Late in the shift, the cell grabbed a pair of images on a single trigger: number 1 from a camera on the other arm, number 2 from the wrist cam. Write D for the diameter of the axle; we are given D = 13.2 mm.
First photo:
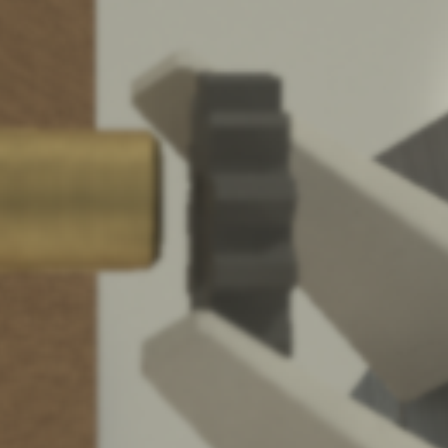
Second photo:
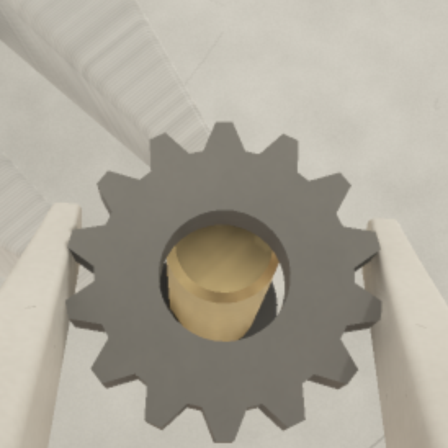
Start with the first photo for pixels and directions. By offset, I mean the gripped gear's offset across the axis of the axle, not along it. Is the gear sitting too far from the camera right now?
Yes

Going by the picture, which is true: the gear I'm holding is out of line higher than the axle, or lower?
lower

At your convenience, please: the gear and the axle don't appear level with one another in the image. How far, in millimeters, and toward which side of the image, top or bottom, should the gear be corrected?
Toward the top, 3.9 mm

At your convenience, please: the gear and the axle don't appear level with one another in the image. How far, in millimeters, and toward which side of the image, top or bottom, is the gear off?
Toward the bottom, 3.9 mm
